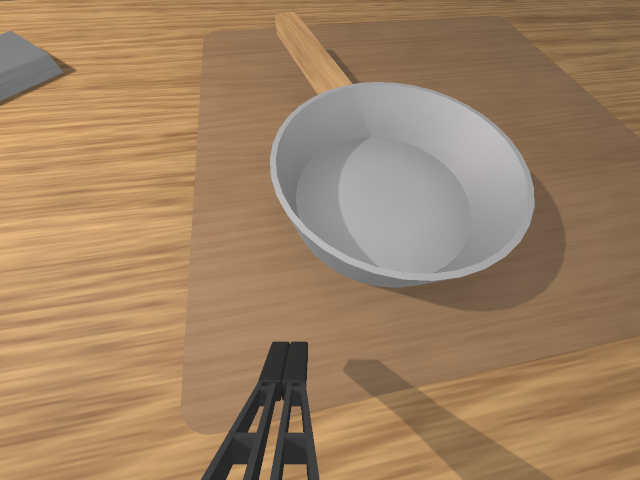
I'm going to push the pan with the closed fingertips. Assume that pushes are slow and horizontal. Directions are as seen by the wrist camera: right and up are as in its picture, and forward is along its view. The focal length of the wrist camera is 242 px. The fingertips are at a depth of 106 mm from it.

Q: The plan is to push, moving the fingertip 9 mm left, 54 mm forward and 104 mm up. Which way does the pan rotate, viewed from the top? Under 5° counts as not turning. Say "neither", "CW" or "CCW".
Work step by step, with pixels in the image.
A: The push goes from (290, 349) to (286, 153).
In the image, it goes mostly up.
The center of mass is at (379, 177). Projected to the push's height, it's at (386, 157).
The push's line passes left of the center of mass.
Pushing up, left of the center of mass, turns it clockwise.
Answer: CW
